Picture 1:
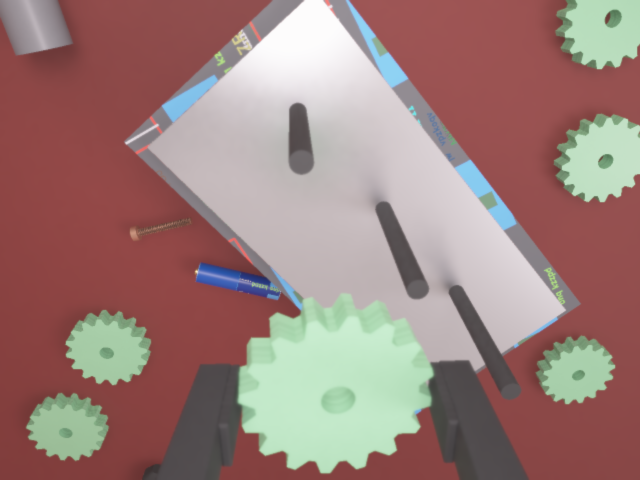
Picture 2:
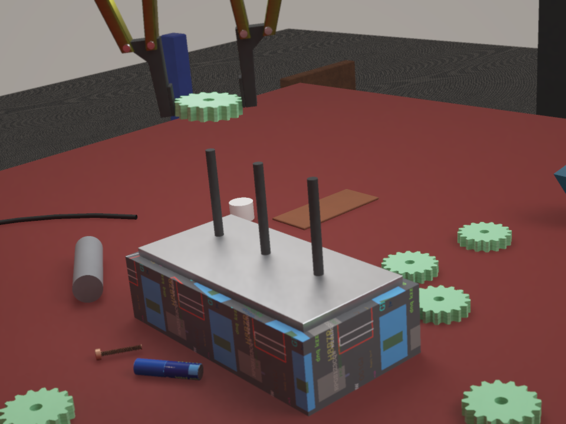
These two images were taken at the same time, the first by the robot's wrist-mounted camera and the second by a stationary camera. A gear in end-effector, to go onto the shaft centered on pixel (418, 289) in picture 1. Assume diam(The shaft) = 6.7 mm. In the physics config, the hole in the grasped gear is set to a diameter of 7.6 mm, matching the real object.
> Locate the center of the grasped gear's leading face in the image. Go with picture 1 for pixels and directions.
(332, 373)
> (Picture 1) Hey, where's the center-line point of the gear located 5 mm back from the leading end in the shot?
(335, 387)
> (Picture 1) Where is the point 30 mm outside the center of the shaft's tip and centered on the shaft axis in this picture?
(444, 352)
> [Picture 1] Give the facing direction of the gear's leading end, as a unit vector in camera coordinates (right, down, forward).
[-0.12, -0.40, 0.91]
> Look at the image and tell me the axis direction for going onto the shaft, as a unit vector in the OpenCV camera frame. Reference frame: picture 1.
[-0.06, -0.40, 0.91]
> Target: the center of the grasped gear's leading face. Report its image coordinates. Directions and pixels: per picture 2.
(209, 113)
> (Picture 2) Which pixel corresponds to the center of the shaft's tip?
(257, 163)
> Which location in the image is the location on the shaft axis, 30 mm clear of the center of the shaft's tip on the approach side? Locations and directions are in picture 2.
(253, 118)
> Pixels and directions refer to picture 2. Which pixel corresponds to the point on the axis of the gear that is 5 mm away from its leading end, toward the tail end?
(208, 106)
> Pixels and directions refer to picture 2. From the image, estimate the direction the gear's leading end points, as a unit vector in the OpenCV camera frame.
[0.01, 0.94, 0.35]
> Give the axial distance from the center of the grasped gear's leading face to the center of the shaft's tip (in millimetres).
35
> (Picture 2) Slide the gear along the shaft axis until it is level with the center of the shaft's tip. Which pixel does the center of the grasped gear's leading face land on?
(214, 166)
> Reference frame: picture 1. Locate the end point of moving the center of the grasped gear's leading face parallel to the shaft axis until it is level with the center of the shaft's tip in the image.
(323, 294)
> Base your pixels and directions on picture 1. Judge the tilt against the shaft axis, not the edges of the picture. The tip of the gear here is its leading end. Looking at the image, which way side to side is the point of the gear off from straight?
Left
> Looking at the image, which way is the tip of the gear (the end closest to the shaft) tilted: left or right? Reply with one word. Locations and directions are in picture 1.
left
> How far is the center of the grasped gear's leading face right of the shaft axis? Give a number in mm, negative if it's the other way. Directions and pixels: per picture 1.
-27
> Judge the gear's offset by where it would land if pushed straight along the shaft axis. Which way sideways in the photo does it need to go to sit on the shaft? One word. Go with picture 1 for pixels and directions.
right
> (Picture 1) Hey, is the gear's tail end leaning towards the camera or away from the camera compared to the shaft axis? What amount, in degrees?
1 deg away
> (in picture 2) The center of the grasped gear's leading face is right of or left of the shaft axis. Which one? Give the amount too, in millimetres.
28 mm left
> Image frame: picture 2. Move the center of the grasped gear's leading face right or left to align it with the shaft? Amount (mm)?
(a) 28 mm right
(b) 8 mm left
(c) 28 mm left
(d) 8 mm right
a
